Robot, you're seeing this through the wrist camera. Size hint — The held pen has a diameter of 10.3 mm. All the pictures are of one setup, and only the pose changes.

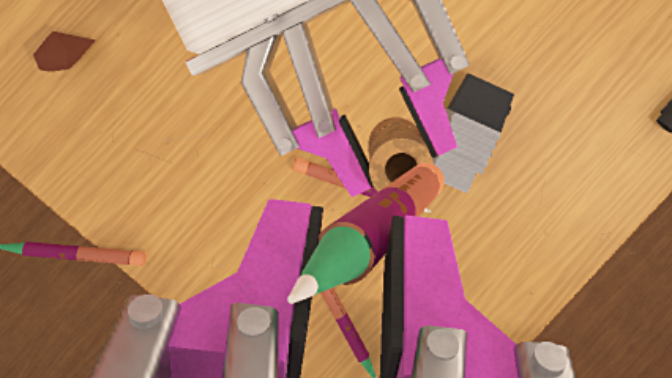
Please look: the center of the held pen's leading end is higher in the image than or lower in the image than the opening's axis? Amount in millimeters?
Higher, 4.3 mm
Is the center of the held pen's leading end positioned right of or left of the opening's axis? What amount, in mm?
Right, 5.7 mm
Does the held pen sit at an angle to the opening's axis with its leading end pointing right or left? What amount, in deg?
Right, 14 degrees
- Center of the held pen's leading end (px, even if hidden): x=427, y=179
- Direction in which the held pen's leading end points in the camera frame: [0.25, 0.02, 0.97]

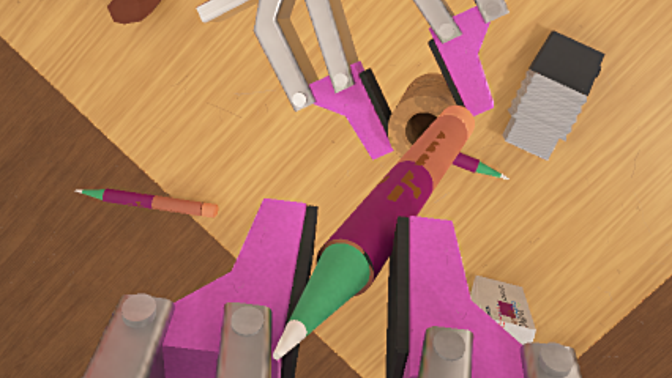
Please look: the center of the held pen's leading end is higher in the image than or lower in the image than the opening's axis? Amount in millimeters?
Higher, 4.3 mm
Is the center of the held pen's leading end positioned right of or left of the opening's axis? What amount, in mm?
Right, 9.8 mm
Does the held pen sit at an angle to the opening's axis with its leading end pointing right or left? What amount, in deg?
Right, 10 degrees
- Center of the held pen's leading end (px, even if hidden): x=457, y=121
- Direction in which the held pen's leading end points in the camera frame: [0.34, -0.21, 0.92]

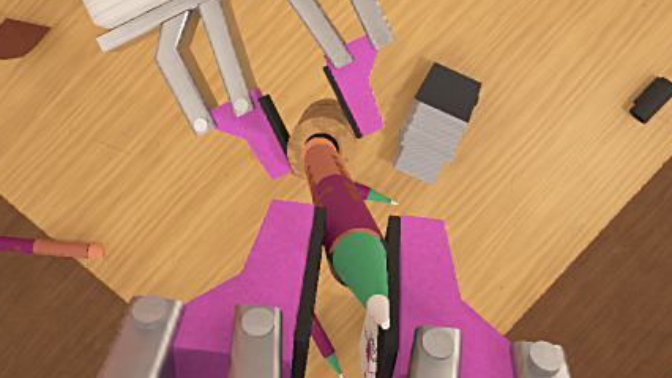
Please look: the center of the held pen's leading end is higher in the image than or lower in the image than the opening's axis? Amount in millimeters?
Higher, 2.4 mm
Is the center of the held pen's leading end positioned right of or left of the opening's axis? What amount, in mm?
Right, 0.2 mm
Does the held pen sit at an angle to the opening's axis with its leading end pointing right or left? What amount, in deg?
Left, 8 degrees
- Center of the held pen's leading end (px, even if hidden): x=318, y=154
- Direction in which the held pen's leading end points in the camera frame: [-0.14, -0.07, 0.99]

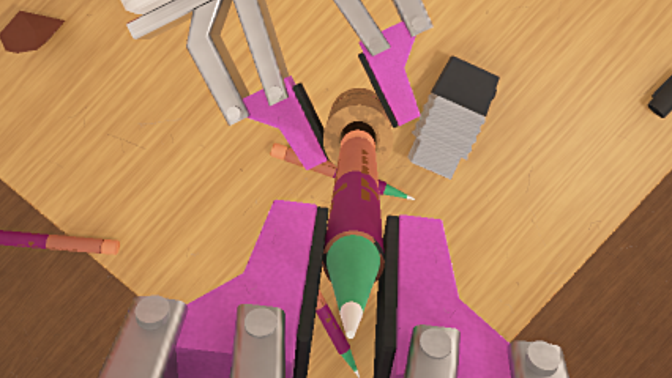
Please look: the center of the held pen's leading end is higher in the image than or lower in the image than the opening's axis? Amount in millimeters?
0.0 mm
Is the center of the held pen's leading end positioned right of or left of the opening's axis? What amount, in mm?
0.0 mm
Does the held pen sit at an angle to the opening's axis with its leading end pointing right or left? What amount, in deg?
0 degrees
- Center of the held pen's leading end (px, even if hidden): x=357, y=146
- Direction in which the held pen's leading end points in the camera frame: [0.00, -0.10, 0.99]

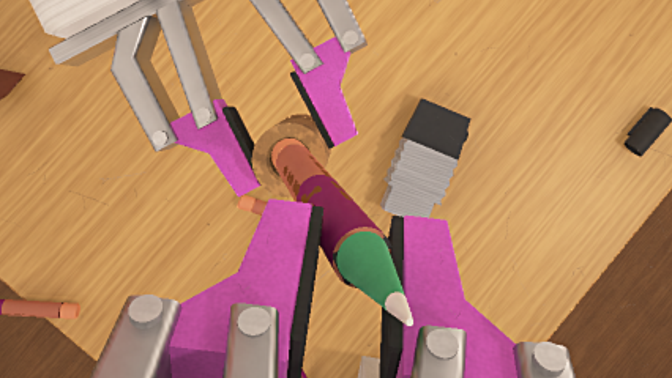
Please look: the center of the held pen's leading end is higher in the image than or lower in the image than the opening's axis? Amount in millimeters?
Higher, 1.7 mm
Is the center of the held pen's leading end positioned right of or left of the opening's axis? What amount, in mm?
Right, 0.1 mm
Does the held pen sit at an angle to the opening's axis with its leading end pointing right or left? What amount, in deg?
Left, 14 degrees
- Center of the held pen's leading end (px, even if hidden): x=288, y=155
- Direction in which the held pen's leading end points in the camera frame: [-0.24, -0.07, 0.97]

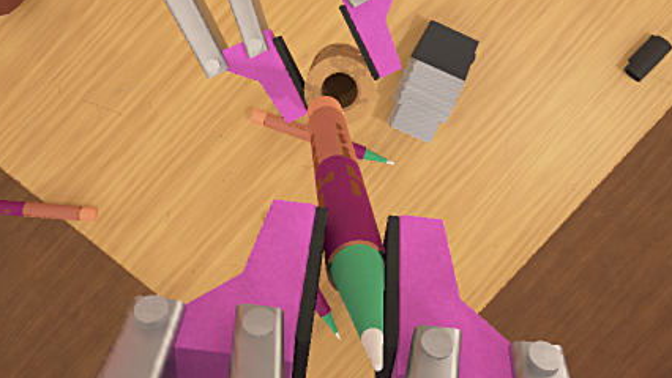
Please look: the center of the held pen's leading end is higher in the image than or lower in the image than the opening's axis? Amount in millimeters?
Lower, 4.2 mm
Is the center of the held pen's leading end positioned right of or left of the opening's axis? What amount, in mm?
Left, 4.4 mm
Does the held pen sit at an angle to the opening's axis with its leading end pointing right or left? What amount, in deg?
Left, 5 degrees
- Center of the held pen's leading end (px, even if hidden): x=324, y=111
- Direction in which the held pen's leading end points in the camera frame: [-0.12, -0.23, 0.97]

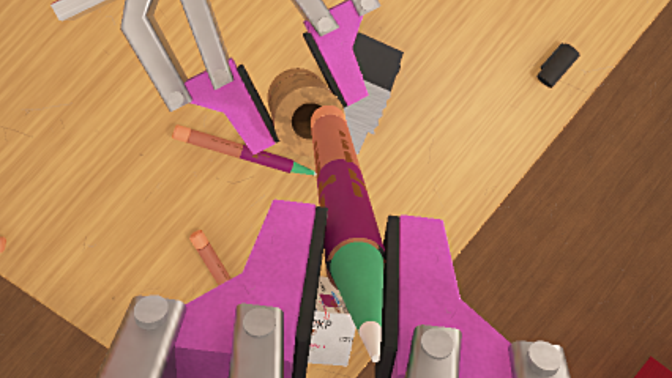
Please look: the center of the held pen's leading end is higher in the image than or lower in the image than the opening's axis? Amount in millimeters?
Higher, 1.8 mm
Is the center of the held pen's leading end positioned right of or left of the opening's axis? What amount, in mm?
Right, 4.2 mm
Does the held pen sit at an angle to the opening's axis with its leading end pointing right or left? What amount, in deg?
Right, 5 degrees
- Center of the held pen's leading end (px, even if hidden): x=328, y=121
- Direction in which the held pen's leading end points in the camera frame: [-0.10, -0.20, 0.97]

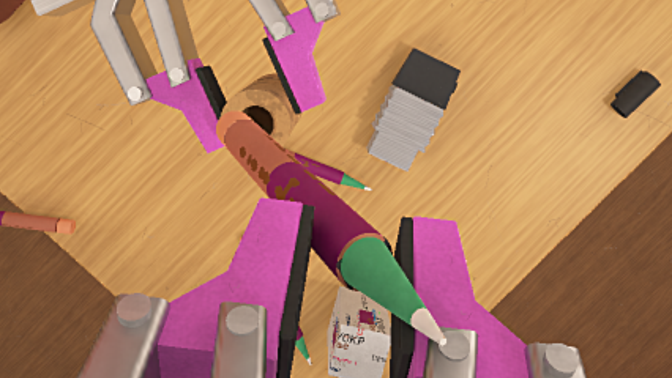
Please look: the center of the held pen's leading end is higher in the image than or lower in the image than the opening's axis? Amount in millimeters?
Higher, 2.3 mm
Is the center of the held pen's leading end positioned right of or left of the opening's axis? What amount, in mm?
Left, 3.3 mm
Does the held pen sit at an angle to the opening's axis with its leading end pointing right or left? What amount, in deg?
Left, 26 degrees
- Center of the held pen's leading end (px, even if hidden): x=233, y=127
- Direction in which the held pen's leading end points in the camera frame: [-0.42, -0.18, 0.89]
